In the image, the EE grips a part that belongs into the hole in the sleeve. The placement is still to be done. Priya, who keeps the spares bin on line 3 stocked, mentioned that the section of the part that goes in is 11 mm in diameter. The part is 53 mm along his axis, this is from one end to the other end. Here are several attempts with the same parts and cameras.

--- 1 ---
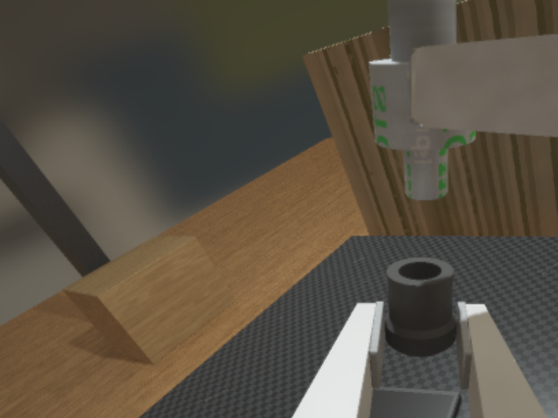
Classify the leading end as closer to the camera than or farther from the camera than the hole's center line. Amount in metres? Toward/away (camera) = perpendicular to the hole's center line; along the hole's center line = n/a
closer, 0.0009 m
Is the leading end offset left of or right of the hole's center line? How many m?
right, 0.0019 m
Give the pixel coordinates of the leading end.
[426, 193]
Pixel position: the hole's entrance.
[420, 270]
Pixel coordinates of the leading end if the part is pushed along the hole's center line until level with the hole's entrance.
[426, 271]

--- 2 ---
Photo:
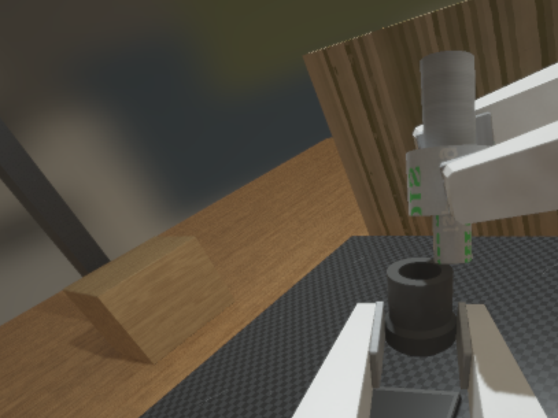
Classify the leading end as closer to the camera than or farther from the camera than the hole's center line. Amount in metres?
farther, 0.0028 m
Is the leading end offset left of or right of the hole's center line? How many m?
right, 0.0095 m
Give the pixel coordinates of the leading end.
[452, 261]
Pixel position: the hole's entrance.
[420, 270]
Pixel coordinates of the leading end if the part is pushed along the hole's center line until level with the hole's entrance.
[452, 266]

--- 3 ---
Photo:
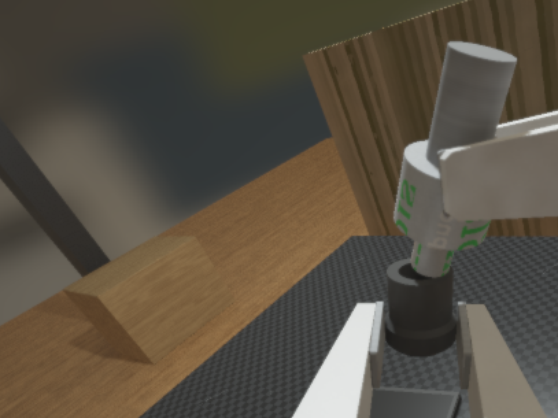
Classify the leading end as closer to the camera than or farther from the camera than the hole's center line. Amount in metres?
closer, 0.0027 m
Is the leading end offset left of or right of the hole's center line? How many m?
right, 0.0027 m
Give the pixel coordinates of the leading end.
[429, 265]
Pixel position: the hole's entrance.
[420, 270]
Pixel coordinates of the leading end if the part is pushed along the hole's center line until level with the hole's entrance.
[429, 274]

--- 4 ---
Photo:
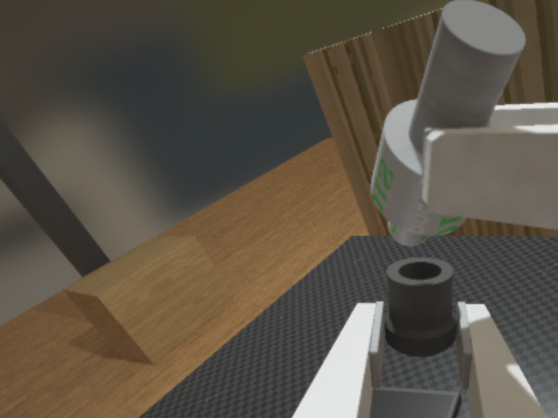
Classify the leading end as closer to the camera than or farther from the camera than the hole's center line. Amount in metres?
closer, 0.0035 m
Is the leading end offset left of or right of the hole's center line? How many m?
left, 0.0032 m
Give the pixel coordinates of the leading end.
[407, 230]
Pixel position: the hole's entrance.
[420, 270]
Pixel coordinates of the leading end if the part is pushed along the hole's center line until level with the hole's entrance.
[408, 275]

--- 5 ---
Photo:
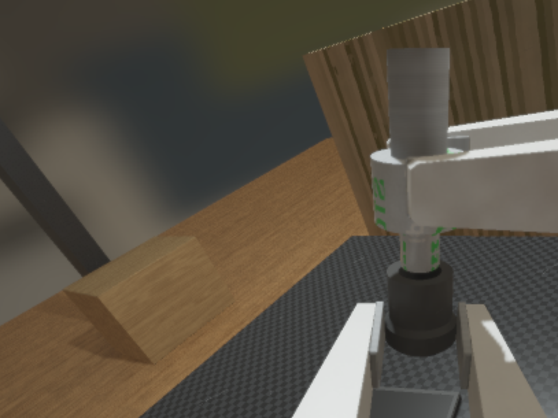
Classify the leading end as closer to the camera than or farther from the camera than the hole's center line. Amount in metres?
0.0000 m
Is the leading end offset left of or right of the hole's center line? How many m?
0.0000 m
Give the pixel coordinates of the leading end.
[420, 265]
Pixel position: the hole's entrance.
[420, 270]
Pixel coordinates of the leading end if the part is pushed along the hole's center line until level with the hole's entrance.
[420, 270]

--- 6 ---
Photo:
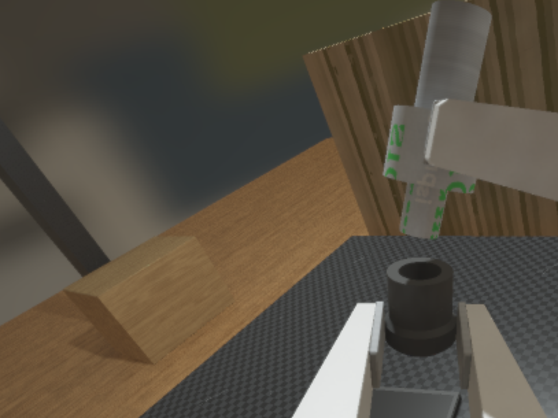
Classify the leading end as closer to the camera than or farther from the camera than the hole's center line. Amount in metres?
0.0000 m
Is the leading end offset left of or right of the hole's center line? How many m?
left, 0.0003 m
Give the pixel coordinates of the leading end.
[418, 234]
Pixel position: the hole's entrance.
[420, 270]
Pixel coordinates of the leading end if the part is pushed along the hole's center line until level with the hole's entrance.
[418, 270]

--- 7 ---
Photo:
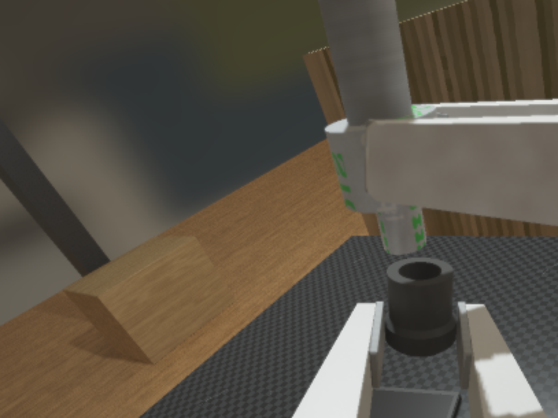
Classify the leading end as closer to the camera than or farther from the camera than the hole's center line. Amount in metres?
closer, 0.0109 m
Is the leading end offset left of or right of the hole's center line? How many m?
left, 0.0038 m
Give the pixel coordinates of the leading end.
[405, 245]
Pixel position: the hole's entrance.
[420, 270]
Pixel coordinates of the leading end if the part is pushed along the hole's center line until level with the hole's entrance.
[406, 287]

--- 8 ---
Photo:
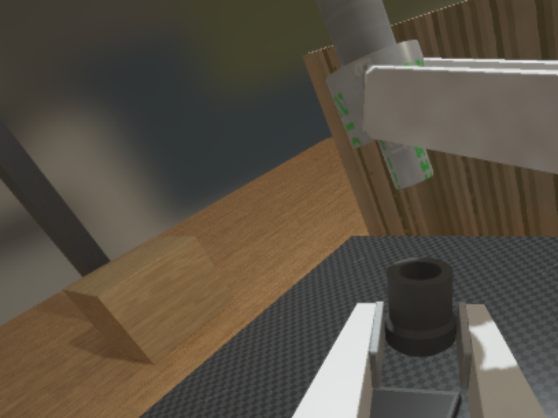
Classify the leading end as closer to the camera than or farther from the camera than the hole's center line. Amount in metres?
farther, 0.0052 m
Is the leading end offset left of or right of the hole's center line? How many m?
left, 0.0011 m
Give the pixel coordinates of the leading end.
[414, 181]
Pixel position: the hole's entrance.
[420, 270]
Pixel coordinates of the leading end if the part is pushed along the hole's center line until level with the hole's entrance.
[416, 263]
